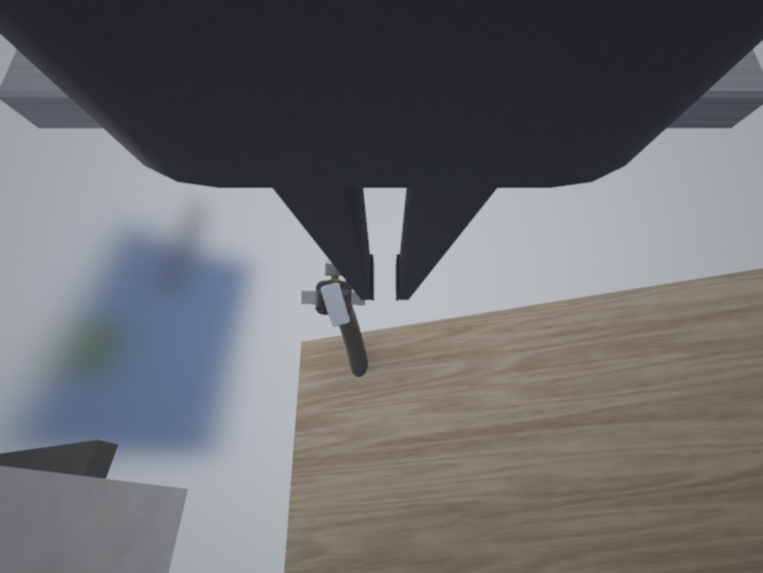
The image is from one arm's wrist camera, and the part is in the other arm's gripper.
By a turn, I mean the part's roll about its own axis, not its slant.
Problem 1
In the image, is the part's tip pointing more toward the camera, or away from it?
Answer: toward
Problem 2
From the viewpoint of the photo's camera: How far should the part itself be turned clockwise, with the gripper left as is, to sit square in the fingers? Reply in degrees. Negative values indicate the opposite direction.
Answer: 18
